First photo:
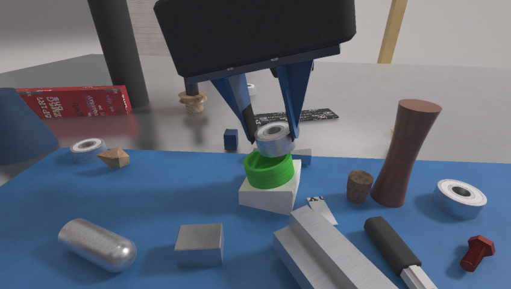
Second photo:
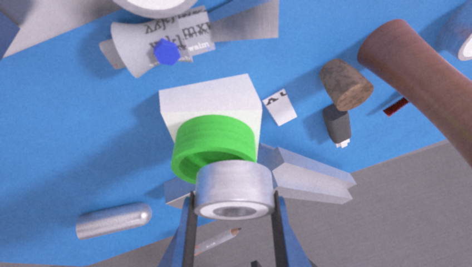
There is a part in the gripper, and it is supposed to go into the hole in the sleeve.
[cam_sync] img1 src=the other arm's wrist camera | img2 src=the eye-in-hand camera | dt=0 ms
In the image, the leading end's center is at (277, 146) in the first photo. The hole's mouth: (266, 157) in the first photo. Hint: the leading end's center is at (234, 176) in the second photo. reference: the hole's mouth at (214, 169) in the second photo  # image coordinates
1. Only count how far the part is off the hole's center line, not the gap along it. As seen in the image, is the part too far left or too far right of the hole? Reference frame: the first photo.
Too far right
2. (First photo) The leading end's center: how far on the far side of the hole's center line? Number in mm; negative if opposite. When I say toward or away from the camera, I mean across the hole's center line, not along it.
+2.2
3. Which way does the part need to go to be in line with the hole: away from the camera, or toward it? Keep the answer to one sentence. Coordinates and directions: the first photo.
It needs to go toward the camera.
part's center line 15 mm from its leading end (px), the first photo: (273, 131)
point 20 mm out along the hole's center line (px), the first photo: (261, 137)
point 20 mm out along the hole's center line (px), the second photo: (212, 209)
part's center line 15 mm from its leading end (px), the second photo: (234, 210)
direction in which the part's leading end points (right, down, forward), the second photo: [-0.01, -0.83, 0.55]
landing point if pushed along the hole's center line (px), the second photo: (234, 163)
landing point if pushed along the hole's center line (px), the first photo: (279, 153)
